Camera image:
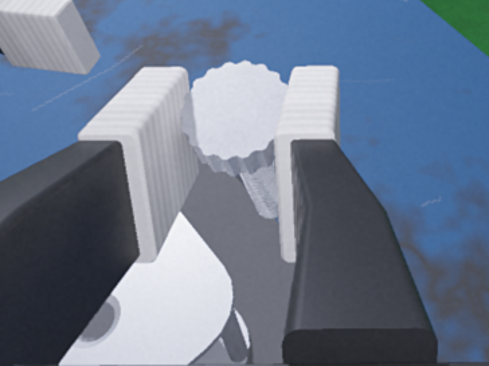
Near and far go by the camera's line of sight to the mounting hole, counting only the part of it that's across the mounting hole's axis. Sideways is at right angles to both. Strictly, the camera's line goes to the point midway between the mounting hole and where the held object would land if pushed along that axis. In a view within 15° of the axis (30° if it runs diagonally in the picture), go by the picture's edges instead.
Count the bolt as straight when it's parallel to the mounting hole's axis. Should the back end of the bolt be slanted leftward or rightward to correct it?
It should be slanted rightward.
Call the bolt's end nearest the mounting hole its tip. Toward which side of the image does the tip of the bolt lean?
Right
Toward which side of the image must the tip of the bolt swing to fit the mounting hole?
Left
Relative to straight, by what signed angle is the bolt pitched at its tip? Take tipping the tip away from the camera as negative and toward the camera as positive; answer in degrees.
-11°
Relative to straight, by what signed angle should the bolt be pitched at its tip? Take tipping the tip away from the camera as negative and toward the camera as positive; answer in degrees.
+11°
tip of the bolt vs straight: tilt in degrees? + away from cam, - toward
+11°
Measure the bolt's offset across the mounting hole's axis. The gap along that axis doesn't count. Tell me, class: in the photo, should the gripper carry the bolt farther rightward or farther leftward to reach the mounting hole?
It should carry it farther leftward.
